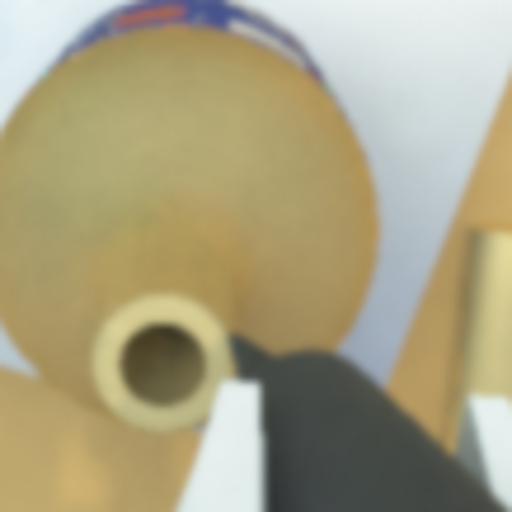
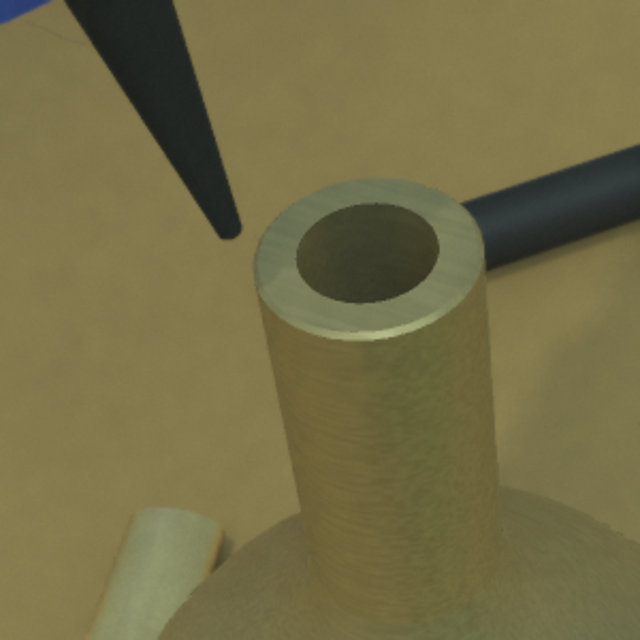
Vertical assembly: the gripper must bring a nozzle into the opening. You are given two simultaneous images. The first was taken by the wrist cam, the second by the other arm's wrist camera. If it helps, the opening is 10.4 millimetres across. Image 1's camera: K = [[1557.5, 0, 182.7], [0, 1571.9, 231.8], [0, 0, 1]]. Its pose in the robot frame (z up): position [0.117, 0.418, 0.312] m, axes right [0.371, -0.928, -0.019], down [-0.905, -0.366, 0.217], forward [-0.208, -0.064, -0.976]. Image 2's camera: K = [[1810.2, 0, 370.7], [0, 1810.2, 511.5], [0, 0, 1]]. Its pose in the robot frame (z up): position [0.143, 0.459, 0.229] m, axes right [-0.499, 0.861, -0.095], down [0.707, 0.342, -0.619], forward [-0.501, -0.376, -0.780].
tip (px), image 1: x=234, y=340
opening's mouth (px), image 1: x=162, y=364
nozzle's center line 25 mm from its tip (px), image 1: x=282, y=401
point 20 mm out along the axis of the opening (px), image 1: x=156, y=423
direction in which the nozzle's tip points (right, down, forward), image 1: [-0.15, -0.17, 0.97]
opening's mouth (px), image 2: x=367, y=252
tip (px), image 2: x=230, y=230
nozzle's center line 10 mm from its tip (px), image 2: x=179, y=121
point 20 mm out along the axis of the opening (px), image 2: x=337, y=21
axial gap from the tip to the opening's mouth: 6.3 mm
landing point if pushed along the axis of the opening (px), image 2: x=243, y=296
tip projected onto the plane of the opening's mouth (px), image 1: x=233, y=324
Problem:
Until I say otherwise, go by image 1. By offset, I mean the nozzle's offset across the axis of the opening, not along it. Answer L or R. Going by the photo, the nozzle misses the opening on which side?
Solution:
R
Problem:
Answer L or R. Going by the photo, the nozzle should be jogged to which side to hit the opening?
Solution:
L
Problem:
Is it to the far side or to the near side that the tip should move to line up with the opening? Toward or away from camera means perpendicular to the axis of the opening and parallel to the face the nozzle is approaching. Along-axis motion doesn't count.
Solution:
far side
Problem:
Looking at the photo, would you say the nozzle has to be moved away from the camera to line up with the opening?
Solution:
Yes
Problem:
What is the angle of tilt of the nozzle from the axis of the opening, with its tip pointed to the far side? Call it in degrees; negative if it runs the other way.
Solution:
3.2
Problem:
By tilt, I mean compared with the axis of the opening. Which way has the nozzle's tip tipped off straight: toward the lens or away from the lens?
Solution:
Away from the lens, by 3.2°.
